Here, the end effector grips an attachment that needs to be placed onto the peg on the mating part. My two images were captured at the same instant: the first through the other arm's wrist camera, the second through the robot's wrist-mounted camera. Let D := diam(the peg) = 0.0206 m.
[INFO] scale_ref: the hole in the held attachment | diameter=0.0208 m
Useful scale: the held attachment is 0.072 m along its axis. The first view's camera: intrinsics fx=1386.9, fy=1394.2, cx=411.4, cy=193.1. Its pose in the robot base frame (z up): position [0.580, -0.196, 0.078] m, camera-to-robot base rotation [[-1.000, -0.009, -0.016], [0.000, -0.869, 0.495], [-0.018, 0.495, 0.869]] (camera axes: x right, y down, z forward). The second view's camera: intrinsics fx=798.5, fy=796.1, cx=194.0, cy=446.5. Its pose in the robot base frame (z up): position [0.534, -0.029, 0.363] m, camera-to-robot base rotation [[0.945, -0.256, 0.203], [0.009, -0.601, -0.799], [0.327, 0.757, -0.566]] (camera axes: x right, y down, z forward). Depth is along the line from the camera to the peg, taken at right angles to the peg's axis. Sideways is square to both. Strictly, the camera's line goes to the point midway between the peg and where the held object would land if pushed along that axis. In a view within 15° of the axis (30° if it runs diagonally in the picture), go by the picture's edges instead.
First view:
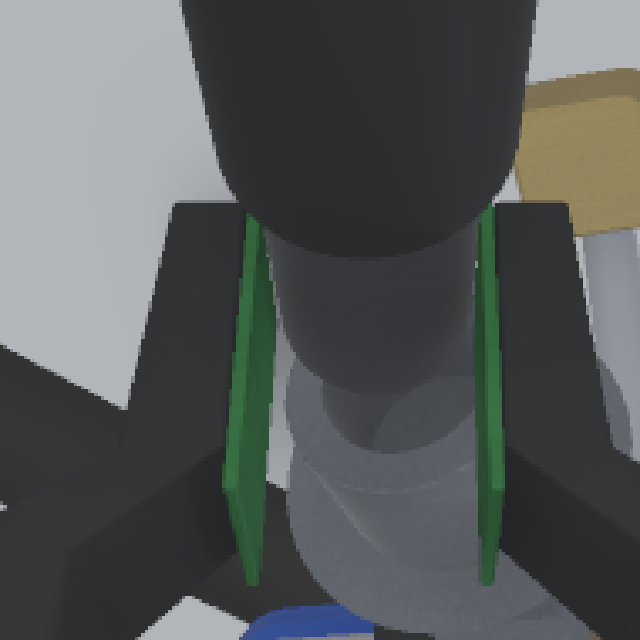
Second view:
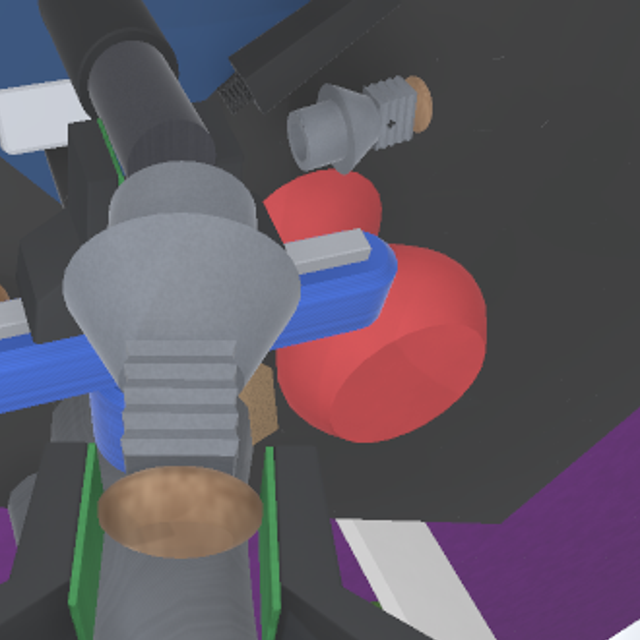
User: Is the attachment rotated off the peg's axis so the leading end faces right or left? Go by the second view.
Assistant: Right
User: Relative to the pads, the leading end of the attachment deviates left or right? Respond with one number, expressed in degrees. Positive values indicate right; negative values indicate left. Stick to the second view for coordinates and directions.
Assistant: -1
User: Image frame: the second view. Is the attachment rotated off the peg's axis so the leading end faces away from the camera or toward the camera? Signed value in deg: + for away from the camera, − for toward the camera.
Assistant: -3
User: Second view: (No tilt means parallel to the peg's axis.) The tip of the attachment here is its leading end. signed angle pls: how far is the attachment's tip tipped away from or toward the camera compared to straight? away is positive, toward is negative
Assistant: -3°
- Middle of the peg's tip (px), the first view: [376, 304]
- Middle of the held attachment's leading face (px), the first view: [404, 374]
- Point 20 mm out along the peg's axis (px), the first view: [379, 375]
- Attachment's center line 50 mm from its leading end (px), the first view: [510, 554]
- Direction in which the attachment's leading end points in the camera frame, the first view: [-0.30, -0.61, -0.73]
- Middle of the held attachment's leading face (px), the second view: [182, 216]
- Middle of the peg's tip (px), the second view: [171, 163]
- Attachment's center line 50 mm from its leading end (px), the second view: [181, 426]
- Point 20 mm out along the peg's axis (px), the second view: [200, 217]
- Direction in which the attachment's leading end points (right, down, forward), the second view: [0.00, -0.89, 0.45]
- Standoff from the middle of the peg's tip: 17.5 mm
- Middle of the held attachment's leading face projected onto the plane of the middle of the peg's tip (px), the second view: [158, 169]
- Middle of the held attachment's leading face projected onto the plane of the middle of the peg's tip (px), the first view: [403, 311]
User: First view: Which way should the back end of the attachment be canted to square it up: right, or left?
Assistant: It should be canted left.
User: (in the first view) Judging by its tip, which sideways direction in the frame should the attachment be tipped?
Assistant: Right
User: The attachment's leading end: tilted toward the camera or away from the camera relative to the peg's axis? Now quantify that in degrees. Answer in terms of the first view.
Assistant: Away, 11 deg
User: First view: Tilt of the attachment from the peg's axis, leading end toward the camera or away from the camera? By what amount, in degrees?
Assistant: Away, 11 deg
